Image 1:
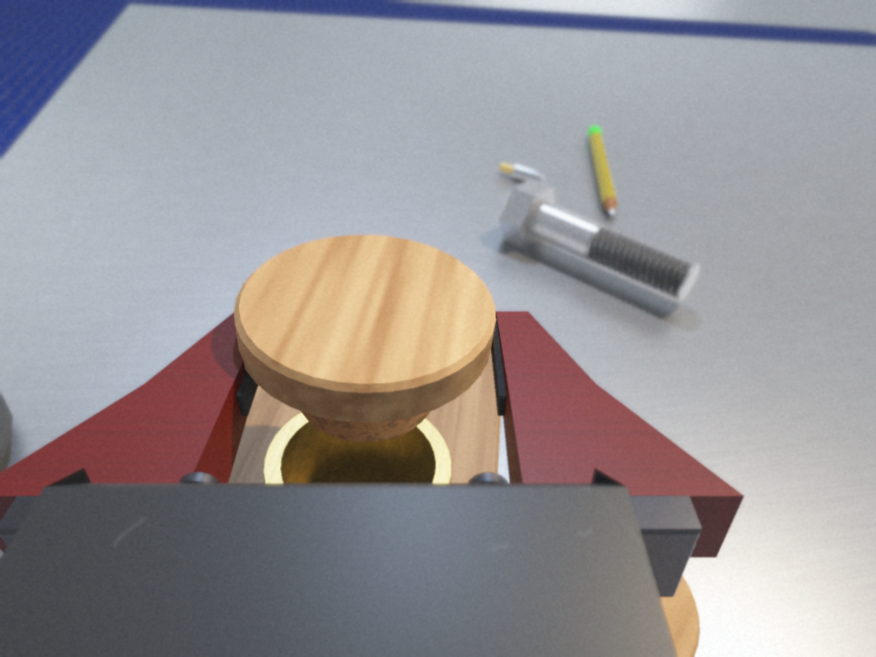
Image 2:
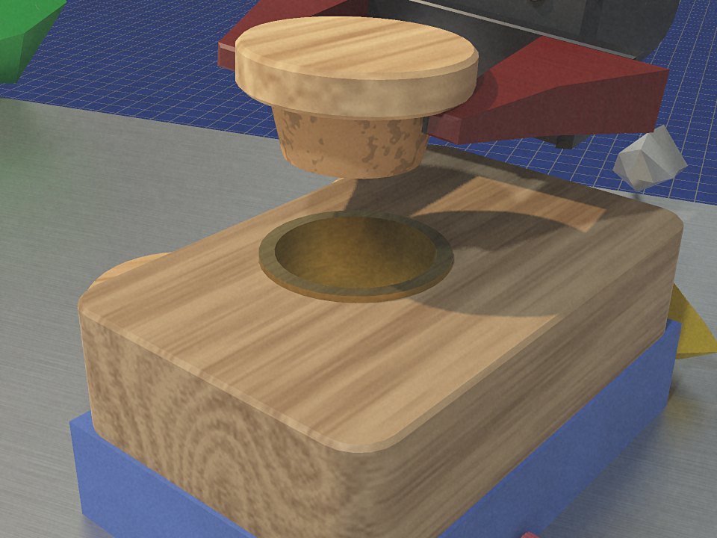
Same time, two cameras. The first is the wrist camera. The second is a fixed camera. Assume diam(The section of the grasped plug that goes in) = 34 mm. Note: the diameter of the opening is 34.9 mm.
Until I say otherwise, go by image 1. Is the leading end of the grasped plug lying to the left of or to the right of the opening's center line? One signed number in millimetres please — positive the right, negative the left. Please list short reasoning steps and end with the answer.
Bottom at (366, 388), opening at (359, 460)
Gap along the axis ≈ 21.8 mm
Pushed straight in, it lands at (364, 460)
Its miss has a component of 4.7 px to the right
Scale that way ≈ 4.45 px/mm
Offset = 4.7 / 4.45 = 1.1 mm
So: +1.1
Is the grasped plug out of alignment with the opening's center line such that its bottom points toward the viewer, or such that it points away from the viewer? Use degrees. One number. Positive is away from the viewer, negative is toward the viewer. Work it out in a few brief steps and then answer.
Bottom at (366, 388)
20 mm back along its center line: (367, 311)
If it were straight, that would be at (369, 309)
The difference has a component of 2.0 px toward the viewer
At about 3.08 px/mm, that's 2.0 / 3.08 = 0.6 mm
Its top leans asin(0.6 / 20) = 2° that way, so its bottom points away from the viewer
So: +2
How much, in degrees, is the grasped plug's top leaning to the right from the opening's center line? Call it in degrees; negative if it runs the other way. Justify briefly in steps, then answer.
Bottom at (366, 388)
20 mm back along its center line: (367, 311)
If it were straight, that would be at (369, 309)
The difference has a component of 1.8 px to the left
At about 5.37 px/mm, that's 1.8 / 5.37 = 0.3 mm
Its top leans asin(0.3 / 20) = 1° that way, so its bottom points to the right
So: -1
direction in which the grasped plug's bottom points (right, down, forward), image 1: [-0.08, 0.78, 0.62]
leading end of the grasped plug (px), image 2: (352, 153)
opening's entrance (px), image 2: (355, 249)
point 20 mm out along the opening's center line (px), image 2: (357, 162)
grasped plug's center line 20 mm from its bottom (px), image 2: (356, 57)
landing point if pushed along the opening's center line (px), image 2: (351, 248)
